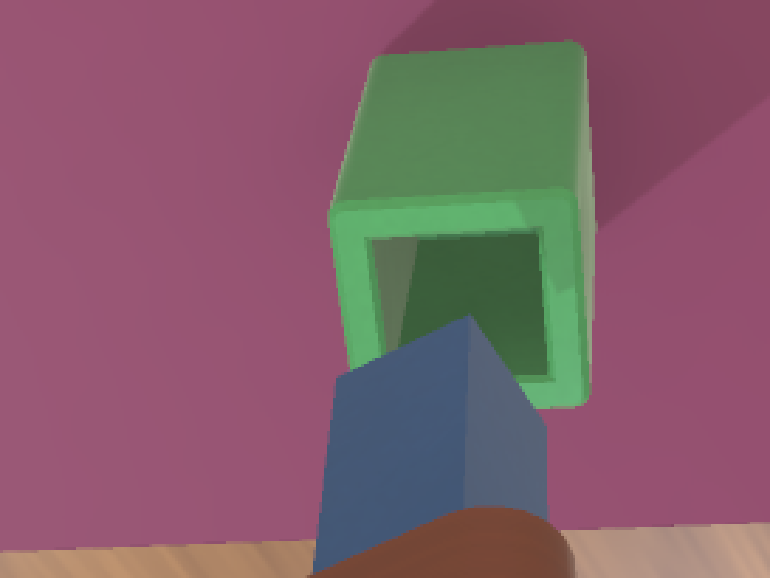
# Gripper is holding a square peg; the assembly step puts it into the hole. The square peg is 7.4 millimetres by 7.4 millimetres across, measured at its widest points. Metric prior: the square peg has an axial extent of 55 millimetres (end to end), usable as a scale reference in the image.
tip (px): x=441, y=401
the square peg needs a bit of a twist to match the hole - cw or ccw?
cw
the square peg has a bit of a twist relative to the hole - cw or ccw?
ccw
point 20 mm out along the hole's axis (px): x=429, y=530
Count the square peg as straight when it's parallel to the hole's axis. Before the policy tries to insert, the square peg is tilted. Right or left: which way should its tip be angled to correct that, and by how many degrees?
Right, 3 degrees
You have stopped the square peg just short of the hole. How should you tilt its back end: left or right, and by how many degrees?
Left, 3°
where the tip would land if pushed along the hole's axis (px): x=455, y=313
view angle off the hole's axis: 29°
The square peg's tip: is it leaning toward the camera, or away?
toward
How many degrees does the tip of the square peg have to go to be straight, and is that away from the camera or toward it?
5°, away from the camera
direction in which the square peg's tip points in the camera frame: [0.04, -0.66, 0.75]
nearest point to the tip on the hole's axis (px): x=448, y=399
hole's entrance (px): x=461, y=310
